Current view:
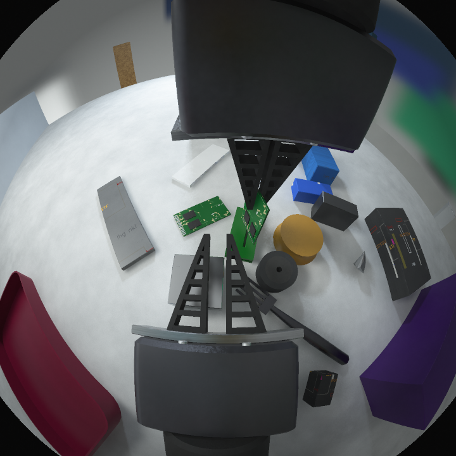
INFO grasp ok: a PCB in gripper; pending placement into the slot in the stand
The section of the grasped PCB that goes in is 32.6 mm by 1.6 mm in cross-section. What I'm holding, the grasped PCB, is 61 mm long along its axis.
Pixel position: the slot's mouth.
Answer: [247, 232]

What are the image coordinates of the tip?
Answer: [247, 230]

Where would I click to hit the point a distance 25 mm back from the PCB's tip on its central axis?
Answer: [251, 218]

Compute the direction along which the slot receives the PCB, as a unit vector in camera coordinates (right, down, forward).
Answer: [-0.05, 0.51, 0.86]

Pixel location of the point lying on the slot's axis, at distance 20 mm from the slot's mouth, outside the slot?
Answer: [249, 223]

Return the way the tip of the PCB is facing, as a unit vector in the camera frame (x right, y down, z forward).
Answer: [-0.04, 0.47, 0.88]

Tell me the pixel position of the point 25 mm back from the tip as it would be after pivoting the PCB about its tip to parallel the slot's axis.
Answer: [251, 216]

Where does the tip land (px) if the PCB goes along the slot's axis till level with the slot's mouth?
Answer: [246, 234]

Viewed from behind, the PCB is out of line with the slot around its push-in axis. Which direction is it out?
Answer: Counterclockwise

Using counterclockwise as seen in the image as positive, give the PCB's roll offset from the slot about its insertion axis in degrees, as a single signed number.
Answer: 32.3

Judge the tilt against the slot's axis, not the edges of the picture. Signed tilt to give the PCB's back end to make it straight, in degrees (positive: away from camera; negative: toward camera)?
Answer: +2.5°

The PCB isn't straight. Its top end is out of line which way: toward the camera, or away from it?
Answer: toward

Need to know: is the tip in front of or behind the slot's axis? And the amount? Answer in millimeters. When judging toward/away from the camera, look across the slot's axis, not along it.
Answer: 2.3 mm in front

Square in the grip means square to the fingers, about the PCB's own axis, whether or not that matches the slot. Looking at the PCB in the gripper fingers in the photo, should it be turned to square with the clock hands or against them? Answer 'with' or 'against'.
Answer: with

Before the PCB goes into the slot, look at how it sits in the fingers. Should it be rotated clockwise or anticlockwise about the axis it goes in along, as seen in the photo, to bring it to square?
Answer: It should be rotated clockwise.
